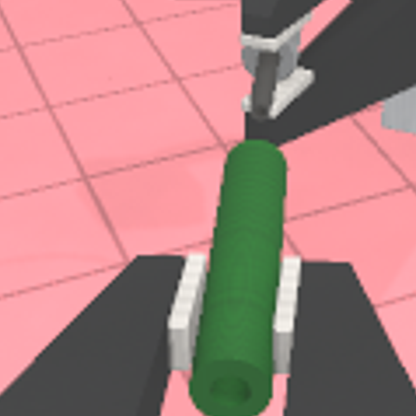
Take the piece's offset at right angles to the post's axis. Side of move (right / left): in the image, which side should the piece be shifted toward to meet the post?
Left
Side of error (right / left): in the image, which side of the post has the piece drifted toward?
Right
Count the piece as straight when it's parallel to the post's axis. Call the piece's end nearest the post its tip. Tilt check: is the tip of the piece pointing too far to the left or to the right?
left
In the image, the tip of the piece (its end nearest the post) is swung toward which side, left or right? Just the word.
left
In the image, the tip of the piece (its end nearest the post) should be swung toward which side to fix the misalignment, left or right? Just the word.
right
